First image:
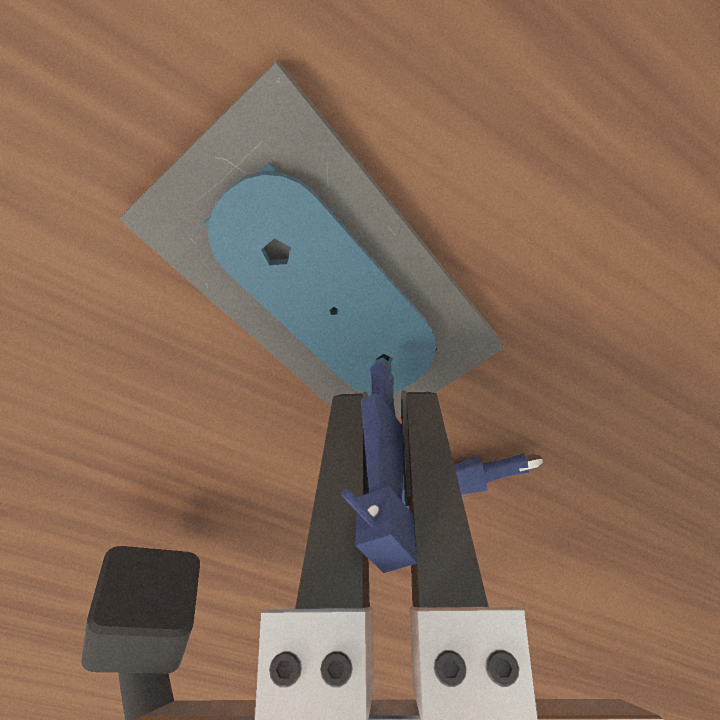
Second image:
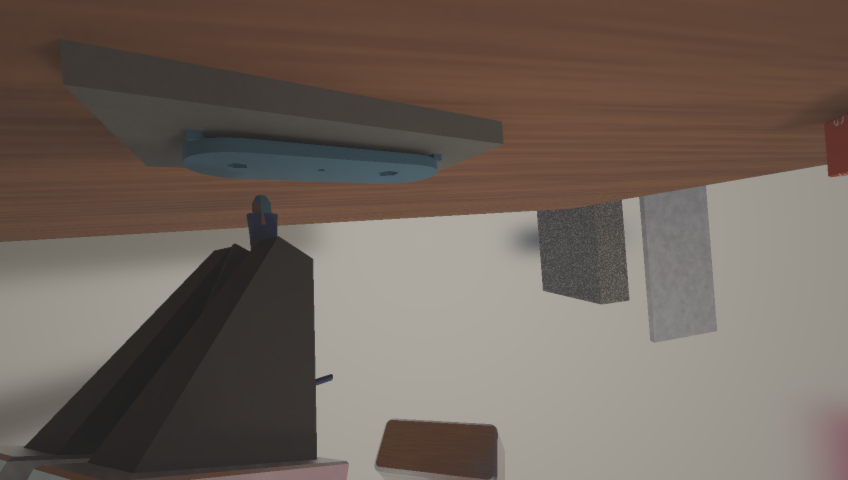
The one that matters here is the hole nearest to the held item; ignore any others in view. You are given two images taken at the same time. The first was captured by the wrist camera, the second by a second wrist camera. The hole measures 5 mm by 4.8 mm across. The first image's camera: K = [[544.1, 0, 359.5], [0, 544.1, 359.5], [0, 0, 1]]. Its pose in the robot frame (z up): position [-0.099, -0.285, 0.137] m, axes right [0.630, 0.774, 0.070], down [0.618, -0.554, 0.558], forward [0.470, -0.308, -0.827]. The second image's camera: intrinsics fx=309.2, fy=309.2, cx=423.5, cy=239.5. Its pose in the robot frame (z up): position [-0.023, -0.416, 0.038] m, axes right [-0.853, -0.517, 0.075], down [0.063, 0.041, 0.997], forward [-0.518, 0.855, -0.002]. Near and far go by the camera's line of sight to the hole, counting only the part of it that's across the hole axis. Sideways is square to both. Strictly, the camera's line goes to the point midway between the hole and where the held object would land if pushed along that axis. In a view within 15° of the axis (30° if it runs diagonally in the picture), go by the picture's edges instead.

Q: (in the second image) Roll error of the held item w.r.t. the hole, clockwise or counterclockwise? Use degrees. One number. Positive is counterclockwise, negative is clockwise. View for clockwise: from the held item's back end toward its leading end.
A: -9

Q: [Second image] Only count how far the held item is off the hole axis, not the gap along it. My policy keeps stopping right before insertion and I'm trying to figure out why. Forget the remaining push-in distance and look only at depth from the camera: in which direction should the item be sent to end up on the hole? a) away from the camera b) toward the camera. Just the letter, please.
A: b

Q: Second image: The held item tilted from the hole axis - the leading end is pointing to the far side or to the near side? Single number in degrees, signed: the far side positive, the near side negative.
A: 7

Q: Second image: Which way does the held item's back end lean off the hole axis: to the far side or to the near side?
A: Near side
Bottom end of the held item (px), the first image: (381, 361)
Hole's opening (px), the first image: (383, 361)
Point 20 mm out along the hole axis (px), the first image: (392, 408)
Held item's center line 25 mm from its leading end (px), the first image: (383, 432)
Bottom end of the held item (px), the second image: (261, 196)
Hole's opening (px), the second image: (237, 165)
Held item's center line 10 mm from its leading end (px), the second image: (263, 233)
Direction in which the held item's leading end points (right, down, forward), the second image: [-0.13, -0.99, 0.11]
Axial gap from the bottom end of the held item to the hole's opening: 7.3 mm
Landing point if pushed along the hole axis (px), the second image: (259, 168)
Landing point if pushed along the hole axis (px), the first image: (379, 345)

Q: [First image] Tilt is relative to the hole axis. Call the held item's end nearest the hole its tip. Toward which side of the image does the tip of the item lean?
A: Right

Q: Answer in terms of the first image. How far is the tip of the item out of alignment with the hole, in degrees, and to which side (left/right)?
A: 6 degrees, right
